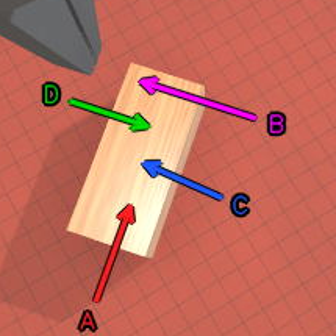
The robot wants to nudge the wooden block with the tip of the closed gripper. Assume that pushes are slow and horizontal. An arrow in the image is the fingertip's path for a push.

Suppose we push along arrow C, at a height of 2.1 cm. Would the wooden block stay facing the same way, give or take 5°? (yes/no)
yes
